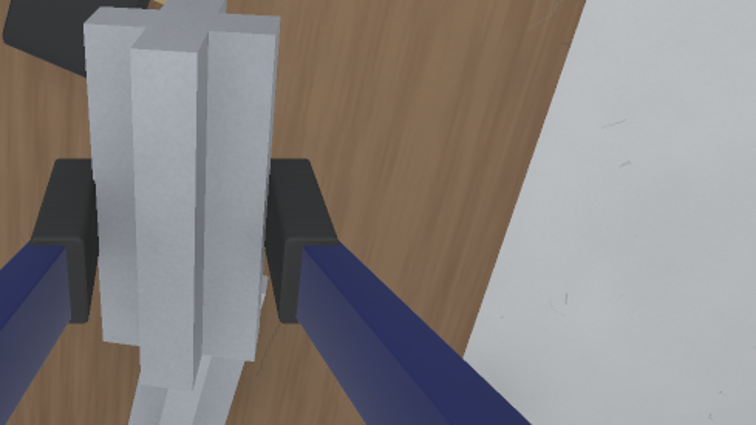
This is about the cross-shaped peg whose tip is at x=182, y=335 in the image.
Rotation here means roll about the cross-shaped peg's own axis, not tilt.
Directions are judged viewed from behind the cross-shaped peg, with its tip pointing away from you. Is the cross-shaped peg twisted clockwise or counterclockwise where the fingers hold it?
Clockwise

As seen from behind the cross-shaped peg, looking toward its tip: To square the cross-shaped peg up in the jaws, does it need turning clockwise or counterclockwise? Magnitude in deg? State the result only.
Counterclockwise, 11°

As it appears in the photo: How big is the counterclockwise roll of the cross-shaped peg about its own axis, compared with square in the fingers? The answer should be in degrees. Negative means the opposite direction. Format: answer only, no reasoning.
-11
